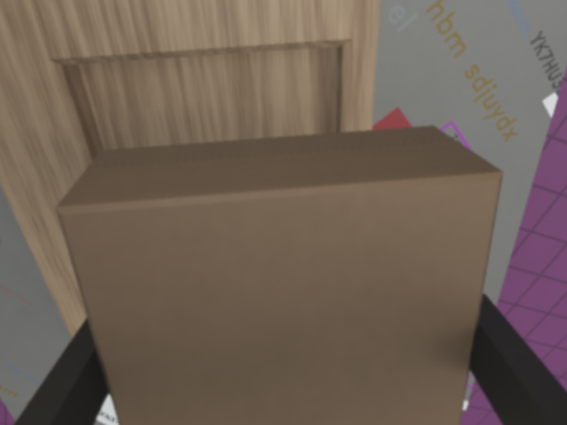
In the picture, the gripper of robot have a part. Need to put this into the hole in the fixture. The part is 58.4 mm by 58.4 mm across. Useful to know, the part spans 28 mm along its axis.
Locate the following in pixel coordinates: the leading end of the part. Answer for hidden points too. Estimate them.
(278, 280)

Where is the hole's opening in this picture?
(219, 185)

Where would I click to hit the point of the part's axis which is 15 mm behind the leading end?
(285, 320)

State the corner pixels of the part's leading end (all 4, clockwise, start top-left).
(107, 153), (427, 129), (405, 374), (162, 397)

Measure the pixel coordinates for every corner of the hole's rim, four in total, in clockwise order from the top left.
(59, 68), (343, 48), (338, 272), (129, 284)

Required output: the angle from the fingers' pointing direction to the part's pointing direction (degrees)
6.2 degrees

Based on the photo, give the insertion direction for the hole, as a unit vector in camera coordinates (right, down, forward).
[-0.02, -0.65, 0.76]

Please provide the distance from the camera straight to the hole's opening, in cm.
13.7 cm

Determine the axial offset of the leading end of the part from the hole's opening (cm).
3.88 cm

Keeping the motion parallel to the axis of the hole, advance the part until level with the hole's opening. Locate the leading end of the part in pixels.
(275, 185)

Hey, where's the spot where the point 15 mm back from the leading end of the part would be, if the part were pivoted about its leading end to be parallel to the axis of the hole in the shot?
(280, 332)

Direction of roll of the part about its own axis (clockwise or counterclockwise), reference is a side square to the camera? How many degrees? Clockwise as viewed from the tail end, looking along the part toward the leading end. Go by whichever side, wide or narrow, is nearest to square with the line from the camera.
Clockwise, 5.1 degrees

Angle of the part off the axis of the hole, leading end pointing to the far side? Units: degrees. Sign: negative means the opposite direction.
10.6

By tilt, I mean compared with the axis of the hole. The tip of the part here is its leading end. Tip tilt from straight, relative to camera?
10.6° away from the camera.
